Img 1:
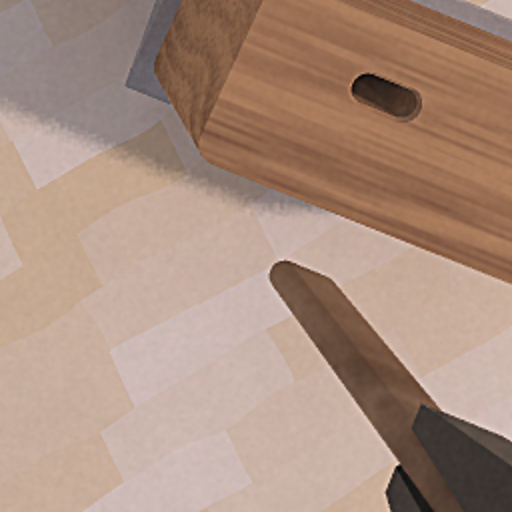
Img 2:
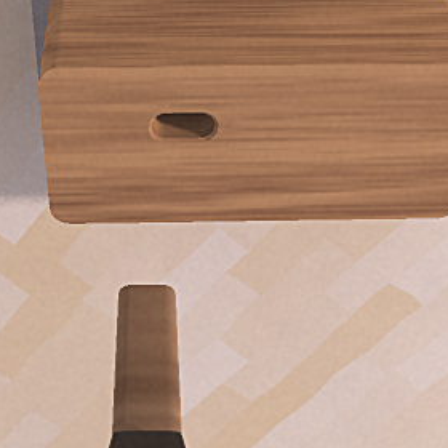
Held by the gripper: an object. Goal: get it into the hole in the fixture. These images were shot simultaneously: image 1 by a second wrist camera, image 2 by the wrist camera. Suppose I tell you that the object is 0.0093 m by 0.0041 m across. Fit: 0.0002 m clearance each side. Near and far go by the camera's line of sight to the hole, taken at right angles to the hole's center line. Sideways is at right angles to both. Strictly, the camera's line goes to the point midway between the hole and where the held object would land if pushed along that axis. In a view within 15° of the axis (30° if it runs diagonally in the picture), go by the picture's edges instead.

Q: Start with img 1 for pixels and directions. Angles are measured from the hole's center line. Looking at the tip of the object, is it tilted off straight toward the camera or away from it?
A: Away
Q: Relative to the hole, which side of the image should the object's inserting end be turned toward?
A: Right
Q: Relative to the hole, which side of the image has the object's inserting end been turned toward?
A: Left
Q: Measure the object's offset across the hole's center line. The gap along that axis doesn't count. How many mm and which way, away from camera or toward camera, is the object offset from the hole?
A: 7 mm away from the camera.
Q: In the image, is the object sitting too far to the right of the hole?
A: No
